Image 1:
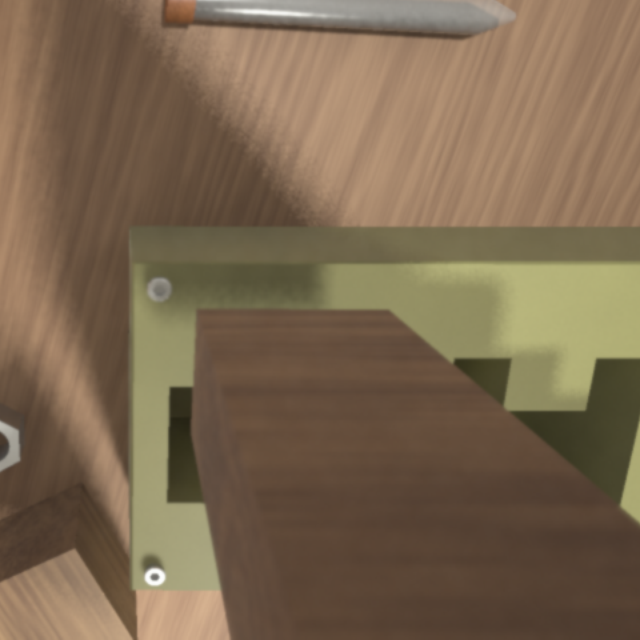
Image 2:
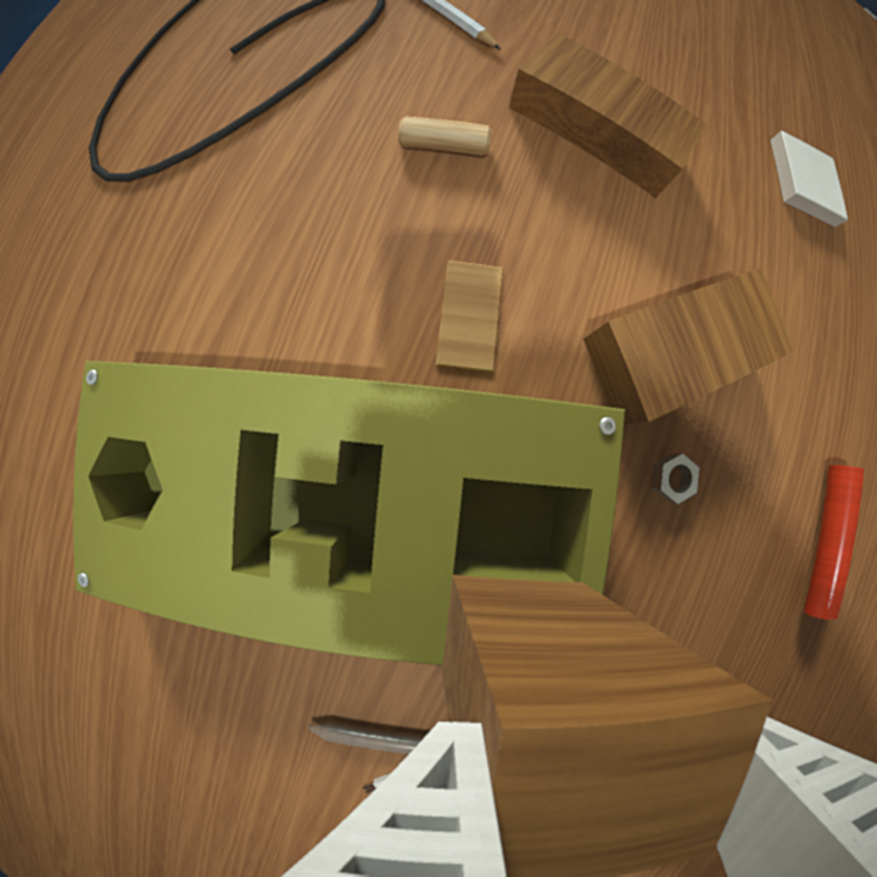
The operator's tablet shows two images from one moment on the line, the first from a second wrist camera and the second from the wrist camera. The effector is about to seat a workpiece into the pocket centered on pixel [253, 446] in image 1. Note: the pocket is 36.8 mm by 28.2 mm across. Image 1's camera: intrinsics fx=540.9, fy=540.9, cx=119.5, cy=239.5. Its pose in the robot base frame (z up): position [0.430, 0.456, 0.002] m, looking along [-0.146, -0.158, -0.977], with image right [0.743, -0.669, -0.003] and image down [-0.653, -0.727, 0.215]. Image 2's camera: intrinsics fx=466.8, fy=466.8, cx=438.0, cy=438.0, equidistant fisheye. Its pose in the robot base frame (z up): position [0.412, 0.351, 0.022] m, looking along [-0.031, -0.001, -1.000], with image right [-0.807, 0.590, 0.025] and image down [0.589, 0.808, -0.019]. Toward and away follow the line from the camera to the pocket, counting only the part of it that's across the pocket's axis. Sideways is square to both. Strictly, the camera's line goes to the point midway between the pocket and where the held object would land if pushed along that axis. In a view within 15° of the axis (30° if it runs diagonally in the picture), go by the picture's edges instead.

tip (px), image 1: (286, 373)
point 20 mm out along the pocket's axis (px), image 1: (279, 512)
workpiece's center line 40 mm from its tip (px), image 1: (385, 551)
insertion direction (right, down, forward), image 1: [0.00, -0.21, 0.98]
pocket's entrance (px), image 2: (524, 534)
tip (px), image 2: (513, 627)
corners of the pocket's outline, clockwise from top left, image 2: (463, 477), (592, 489), (579, 585), (452, 578)
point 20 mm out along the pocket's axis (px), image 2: (541, 549)
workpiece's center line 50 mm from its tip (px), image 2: (571, 719)
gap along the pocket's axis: 0.0116 m
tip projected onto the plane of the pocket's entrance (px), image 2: (506, 612)
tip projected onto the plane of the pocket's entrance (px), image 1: (269, 347)

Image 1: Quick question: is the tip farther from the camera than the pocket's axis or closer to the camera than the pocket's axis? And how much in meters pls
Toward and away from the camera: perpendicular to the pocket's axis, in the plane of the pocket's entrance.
closer, 0.0194 m

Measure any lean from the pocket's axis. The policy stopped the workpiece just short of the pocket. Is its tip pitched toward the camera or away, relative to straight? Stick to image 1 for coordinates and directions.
Its tip is pitched toward the camera.

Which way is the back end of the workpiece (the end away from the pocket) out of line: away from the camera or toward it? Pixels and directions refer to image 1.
Away from the camera
